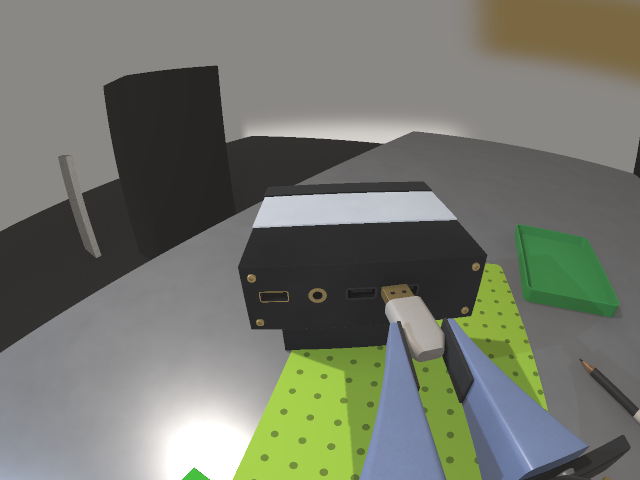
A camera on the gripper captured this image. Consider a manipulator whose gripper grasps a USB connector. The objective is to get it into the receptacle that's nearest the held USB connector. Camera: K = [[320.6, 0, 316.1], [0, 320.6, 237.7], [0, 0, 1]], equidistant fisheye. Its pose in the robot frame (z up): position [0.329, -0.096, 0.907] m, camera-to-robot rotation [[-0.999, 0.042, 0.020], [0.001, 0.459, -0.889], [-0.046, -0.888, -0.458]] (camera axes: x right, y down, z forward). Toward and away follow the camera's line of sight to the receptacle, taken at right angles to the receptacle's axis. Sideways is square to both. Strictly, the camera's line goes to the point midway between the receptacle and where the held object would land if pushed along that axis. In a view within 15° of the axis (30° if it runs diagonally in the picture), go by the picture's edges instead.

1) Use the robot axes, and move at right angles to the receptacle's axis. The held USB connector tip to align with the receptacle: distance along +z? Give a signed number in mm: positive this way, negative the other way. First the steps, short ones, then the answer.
Move right ≈ 4.2 mm, along [-0.93, 0.00, 0.36]
Move farther from the camera ≈ 4.6 mm, along [-0.36, 0.00, -0.93]
z: 4.2 × 0.36 + 4.6 × -0.93 = -2.8 mm
=> -2.8
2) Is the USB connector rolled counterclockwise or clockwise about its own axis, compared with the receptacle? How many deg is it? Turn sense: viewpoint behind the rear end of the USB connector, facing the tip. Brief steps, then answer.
Across its tip, its midline runs from (381, 290) to (406, 287)
Matched to the receptacle, that would run from (381, 291) to (406, 287)
So it's rolled about 2° clockwise
=> clockwise, 2°
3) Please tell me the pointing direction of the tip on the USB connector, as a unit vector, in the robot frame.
[0.13, -0.99, -0.02]
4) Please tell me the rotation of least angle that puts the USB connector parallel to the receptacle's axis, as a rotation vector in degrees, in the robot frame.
[-1, 0, -8]
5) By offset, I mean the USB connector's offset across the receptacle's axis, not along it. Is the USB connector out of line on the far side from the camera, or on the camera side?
On the camera side, 4.6 mm.
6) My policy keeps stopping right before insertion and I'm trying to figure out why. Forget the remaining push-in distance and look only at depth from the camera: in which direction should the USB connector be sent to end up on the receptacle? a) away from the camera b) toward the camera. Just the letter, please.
a
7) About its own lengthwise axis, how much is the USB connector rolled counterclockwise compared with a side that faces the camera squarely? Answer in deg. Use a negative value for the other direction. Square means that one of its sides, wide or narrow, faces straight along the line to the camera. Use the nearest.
-30
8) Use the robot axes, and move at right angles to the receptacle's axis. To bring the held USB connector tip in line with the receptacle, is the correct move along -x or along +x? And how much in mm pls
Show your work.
Move right ≈ 4.2 mm, along [-0.93, 0.00, 0.36]
Move farther from the camera ≈ 4.6 mm, along [-0.36, 0.00, -0.93]
x: 4.2 × -0.93 + 4.6 × -0.36 = -5.6 mm
=> -x, 5.6 mm
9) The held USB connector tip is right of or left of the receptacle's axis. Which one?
left
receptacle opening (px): (404, 290)
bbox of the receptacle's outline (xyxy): [390, 285, 417, 295]
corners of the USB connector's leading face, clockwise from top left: (381, 286), (406, 283), (405, 291), (380, 294)
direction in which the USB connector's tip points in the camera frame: [-0.13, -0.44, 0.89]
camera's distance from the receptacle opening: 14.9 cm
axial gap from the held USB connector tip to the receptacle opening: 1.9 mm
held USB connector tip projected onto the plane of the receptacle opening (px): (392, 286)
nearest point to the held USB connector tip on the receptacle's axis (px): (404, 293)
